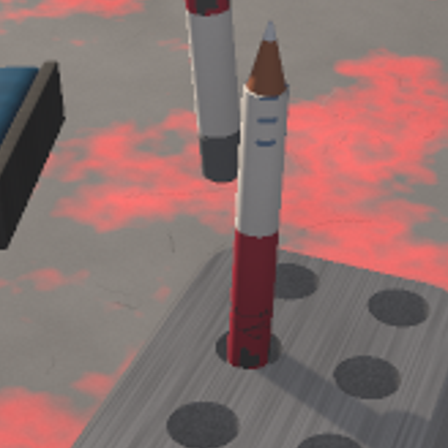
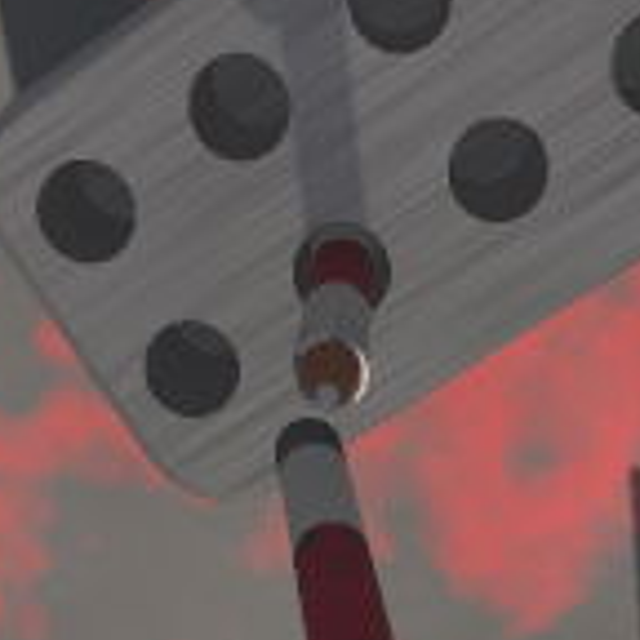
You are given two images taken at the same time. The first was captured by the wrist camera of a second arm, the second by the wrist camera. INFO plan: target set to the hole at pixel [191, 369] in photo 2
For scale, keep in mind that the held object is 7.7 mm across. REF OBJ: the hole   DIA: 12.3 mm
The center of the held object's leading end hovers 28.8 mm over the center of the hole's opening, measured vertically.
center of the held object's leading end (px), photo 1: (223, 174)
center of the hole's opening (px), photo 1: (288, 281)
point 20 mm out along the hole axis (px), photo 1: (295, 195)
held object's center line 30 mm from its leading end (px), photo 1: (210, 27)
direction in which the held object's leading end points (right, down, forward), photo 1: [0.01, 0.87, 0.50]
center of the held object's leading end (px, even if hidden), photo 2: (308, 447)
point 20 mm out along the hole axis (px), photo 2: (176, 408)
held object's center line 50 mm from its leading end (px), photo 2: (345, 622)
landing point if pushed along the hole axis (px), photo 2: (316, 387)
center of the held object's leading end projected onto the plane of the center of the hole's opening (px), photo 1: (216, 303)
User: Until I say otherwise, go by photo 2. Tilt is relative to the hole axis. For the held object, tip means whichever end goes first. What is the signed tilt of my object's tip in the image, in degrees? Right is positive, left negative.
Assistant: -6°
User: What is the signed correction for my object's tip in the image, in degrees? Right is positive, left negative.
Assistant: 6°
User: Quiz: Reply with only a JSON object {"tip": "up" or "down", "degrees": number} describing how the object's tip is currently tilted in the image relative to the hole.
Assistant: {"tip": "up", "degrees": 3}
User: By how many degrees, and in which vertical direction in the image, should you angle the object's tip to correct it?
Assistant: 3° down
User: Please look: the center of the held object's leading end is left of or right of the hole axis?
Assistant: right
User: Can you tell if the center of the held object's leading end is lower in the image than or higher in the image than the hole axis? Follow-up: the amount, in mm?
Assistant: lower, 2.3 mm
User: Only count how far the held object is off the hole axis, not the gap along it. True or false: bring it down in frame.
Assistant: False
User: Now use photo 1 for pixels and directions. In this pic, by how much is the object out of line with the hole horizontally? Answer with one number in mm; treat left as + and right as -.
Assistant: +13.5 mm
